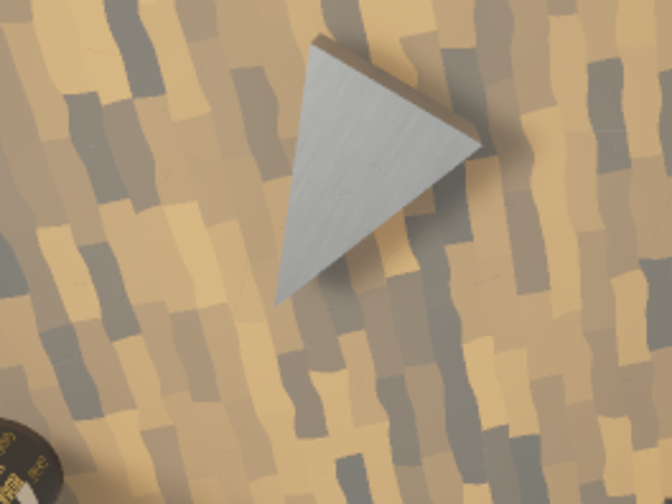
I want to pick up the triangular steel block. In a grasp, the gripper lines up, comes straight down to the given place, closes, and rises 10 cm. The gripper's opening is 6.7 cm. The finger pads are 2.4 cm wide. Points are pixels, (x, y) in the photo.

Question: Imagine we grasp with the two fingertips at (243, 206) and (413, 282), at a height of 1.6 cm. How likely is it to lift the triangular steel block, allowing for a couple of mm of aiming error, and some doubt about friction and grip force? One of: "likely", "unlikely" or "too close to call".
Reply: too close to call
